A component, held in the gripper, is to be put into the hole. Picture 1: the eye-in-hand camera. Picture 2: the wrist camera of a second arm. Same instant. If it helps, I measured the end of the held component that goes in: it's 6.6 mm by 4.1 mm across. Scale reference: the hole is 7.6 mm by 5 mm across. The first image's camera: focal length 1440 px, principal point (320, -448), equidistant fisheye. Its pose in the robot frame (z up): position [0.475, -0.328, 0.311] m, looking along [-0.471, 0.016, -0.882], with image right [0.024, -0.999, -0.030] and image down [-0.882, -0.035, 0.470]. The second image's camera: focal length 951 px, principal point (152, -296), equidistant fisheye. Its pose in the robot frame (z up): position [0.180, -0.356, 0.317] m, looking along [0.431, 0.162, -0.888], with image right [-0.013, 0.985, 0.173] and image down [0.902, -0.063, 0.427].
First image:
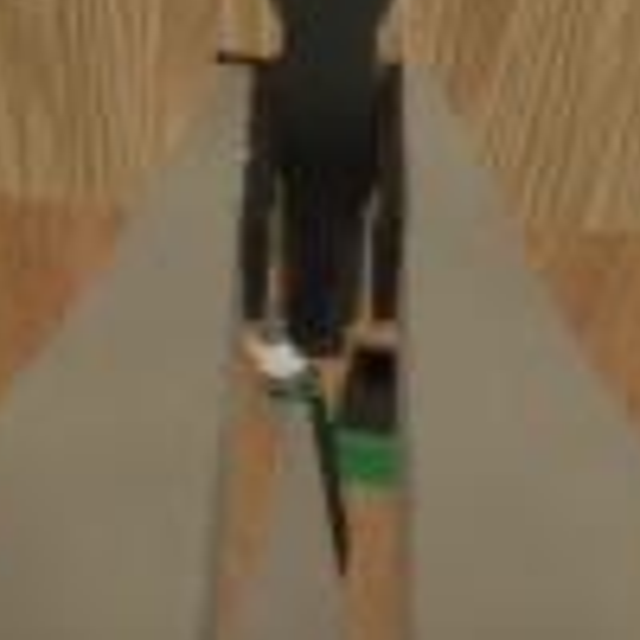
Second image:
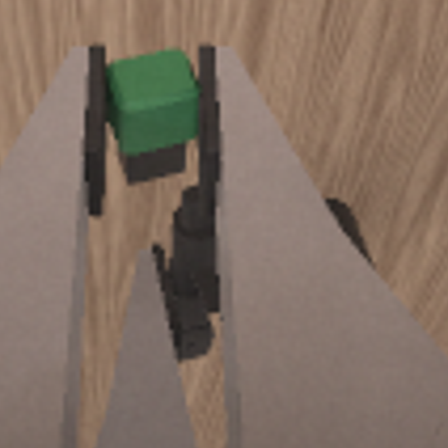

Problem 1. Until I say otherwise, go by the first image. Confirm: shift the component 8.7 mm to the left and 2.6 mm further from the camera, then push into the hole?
Not yet. That move goes the wrong way. Move the component 8.7 mm to the right and 2.6 mm further from the camera. Then push it straight in.
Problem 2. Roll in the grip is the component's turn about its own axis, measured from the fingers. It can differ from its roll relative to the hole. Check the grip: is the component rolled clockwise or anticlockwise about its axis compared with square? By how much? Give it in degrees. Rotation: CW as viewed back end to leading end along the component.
Hard to tell from this view: somewhere between 26.0 degrees clockwise and 5.0 degrees anticlockwise. I'd look again from closer, or from another side.
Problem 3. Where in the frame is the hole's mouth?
(388, 369)
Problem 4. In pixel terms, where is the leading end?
(318, 346)
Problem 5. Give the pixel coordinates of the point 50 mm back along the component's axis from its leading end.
(328, 63)
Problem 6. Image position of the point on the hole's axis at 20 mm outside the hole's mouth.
(398, 279)
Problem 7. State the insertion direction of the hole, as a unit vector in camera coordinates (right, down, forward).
[-0.02, 0.90, 0.43]
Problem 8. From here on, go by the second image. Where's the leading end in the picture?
(201, 191)
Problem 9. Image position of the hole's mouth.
(150, 162)
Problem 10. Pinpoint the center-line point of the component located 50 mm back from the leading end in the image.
(189, 310)
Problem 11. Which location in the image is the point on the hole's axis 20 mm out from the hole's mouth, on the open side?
(149, 221)
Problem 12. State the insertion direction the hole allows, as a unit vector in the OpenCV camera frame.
[0.02, -0.88, -0.47]
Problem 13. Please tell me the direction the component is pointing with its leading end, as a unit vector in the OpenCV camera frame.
[0.02, -0.88, -0.47]
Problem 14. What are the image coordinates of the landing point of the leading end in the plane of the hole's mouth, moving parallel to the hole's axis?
(204, 165)
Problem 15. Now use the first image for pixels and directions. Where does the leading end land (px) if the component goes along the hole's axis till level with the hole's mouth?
(316, 381)
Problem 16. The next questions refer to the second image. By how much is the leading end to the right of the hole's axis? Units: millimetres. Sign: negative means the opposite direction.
+9.0
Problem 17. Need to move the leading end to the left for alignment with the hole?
Yes
